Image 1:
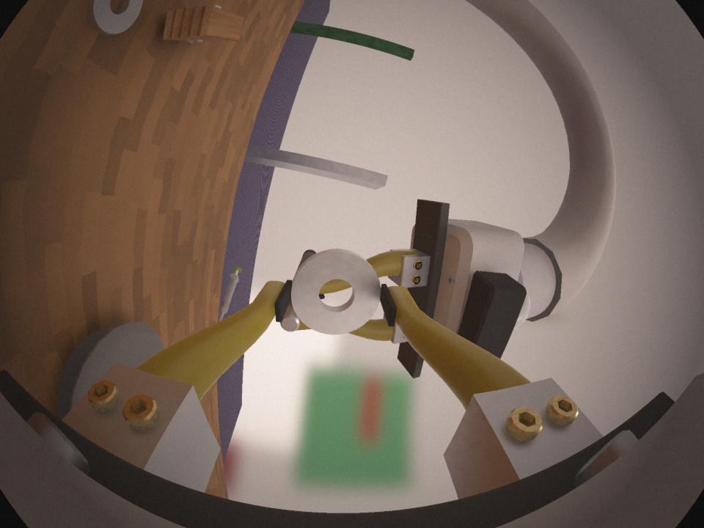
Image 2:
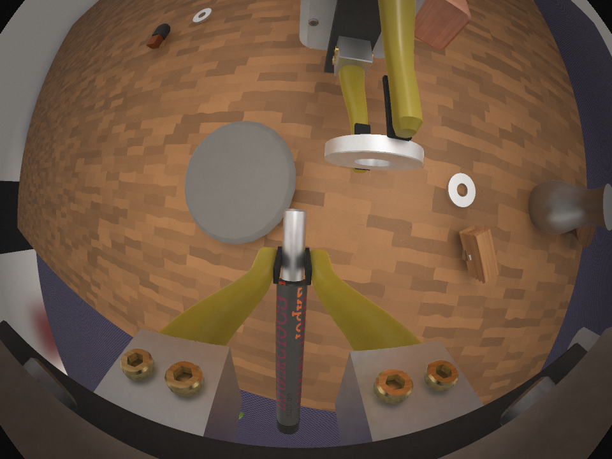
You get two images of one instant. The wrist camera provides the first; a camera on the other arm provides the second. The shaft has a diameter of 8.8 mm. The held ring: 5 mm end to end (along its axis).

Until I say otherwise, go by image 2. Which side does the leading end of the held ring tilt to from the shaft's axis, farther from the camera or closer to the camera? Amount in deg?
farther, 5.3°
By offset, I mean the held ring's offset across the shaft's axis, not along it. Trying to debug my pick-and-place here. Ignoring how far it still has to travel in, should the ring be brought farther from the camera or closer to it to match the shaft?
Farther
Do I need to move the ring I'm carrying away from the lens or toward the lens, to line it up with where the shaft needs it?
I need to move it away from the lens.
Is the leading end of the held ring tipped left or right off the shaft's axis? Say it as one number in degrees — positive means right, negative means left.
-0.9
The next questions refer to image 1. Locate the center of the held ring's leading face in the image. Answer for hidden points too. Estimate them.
(335, 291)
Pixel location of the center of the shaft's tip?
(289, 324)
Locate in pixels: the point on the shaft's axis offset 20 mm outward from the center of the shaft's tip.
(282, 350)
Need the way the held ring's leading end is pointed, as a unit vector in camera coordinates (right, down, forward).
[-0.16, -0.29, 0.94]
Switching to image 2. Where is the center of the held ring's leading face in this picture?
(373, 162)
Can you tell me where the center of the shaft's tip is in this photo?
(295, 209)
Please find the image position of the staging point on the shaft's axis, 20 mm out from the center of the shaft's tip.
(298, 157)
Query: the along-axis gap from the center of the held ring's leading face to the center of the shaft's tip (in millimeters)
15.0 mm
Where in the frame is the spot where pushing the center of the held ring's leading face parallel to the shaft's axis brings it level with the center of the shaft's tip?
(372, 211)
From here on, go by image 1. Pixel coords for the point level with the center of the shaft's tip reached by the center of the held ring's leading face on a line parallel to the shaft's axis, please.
(335, 276)
